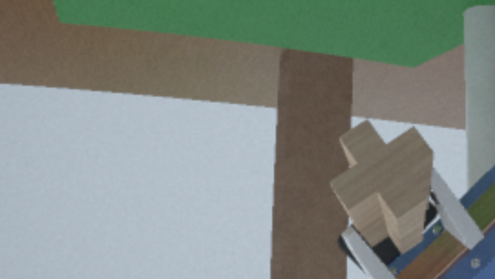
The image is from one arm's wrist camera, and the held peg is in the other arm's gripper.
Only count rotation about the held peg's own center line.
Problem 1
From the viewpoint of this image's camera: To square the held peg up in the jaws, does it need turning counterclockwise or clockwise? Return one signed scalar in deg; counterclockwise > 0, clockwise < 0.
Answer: 9
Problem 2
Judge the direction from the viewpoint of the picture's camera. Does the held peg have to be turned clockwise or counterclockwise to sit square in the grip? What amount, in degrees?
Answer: Counterclockwise, 9°
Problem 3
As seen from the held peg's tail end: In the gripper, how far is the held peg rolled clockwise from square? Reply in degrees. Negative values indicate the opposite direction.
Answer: -9
